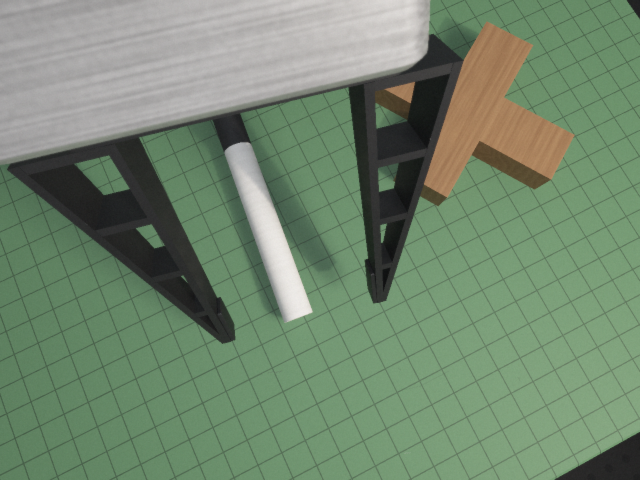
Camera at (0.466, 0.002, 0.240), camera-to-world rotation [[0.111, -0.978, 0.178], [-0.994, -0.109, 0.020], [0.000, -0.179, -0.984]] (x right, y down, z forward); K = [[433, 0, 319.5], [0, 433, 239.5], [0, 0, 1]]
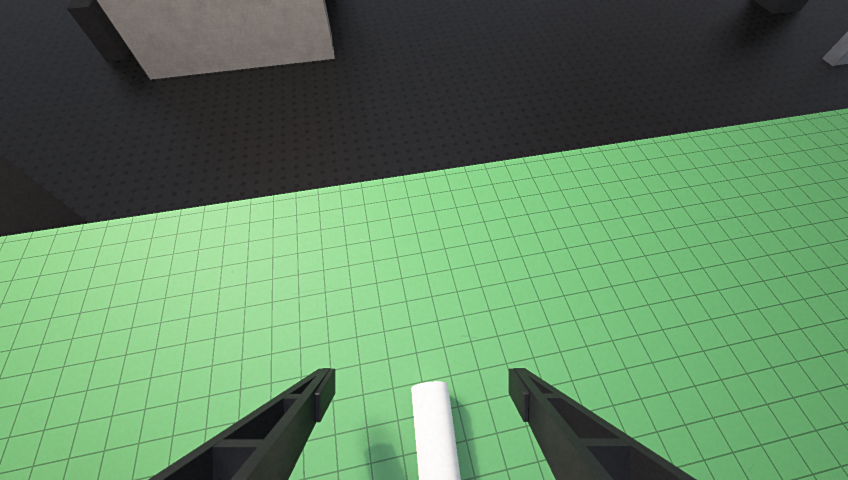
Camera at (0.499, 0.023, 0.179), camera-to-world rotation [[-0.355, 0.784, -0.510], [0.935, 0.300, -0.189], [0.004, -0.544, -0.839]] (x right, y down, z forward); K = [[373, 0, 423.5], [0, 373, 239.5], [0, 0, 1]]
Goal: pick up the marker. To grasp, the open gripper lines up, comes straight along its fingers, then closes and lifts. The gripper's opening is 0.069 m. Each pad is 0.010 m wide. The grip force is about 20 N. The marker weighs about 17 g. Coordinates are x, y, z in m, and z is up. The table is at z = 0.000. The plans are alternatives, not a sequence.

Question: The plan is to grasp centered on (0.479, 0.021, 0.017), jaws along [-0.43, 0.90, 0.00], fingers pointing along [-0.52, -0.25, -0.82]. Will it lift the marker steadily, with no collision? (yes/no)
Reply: no

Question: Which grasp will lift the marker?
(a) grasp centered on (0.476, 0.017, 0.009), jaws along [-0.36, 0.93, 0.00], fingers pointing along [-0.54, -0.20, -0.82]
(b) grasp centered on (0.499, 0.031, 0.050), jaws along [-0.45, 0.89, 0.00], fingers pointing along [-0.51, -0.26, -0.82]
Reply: (a)

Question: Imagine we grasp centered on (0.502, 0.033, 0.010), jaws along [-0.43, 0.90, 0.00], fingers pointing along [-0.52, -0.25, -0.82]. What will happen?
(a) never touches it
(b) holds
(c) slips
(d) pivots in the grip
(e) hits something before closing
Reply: b

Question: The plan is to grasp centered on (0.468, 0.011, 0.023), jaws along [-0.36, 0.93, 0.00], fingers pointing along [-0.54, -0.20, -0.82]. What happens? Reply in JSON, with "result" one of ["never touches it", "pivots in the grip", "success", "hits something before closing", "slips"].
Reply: {"result": "never touches it"}
